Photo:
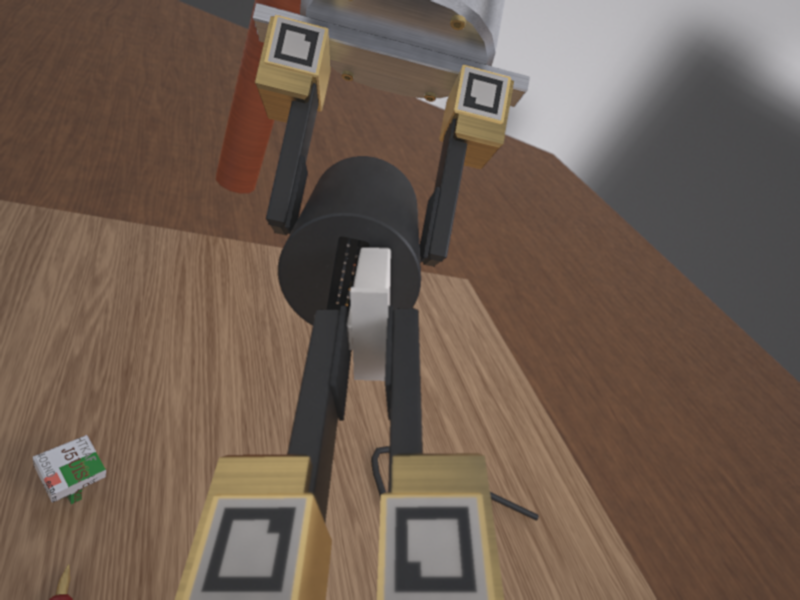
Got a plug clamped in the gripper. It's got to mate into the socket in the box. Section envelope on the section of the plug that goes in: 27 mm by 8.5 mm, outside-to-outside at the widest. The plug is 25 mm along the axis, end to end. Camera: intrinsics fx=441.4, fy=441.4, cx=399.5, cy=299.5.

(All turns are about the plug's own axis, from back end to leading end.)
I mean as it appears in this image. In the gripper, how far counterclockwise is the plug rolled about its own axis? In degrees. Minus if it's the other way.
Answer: -3
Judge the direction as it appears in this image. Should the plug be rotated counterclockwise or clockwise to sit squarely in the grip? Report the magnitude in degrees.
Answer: 3° counterclockwise
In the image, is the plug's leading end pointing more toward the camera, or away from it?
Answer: Away
